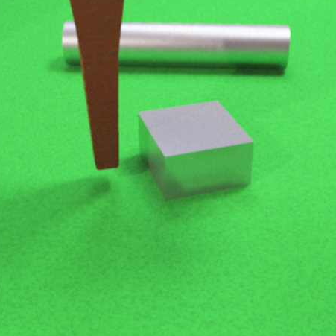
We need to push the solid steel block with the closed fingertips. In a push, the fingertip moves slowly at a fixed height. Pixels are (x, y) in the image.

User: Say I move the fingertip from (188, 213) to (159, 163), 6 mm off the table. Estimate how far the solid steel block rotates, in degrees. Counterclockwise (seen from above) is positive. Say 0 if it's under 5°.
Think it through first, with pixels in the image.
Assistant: In the image, it goes mostly up.
The center of mass is at (193, 147). Projected to the push's height, it's at (193, 158).
The push's line passes left of the center of mass.
Pushing up, left of the center of mass, turns it clockwise.
Answer: -41
